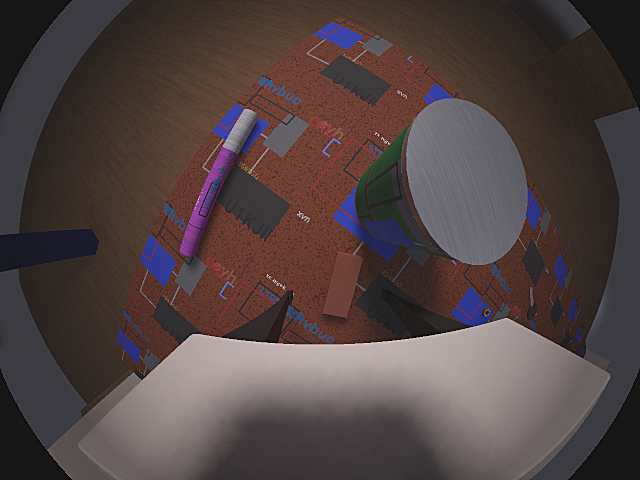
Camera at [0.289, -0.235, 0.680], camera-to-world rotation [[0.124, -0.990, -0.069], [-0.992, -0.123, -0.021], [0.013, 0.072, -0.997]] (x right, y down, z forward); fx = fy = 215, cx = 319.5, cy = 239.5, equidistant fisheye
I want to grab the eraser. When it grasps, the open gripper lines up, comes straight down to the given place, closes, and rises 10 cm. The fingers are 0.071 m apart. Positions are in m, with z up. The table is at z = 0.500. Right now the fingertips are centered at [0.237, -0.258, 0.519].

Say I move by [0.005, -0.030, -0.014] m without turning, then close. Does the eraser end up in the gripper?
No.

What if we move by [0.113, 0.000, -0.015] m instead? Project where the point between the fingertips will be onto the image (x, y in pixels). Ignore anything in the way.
[353, 157]
